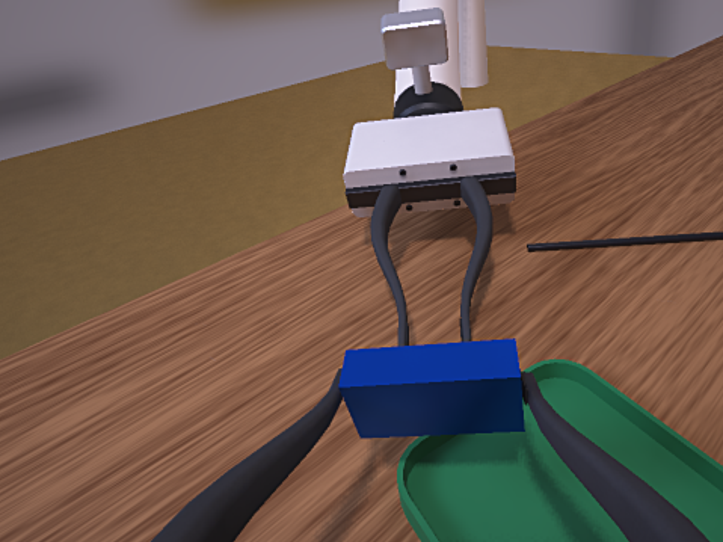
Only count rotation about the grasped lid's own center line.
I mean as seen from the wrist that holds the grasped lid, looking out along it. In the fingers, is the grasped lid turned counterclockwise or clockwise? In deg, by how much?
9° counterclockwise

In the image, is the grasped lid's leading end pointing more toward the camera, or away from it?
Away

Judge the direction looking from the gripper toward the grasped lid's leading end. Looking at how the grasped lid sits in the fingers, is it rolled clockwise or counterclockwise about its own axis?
Counterclockwise
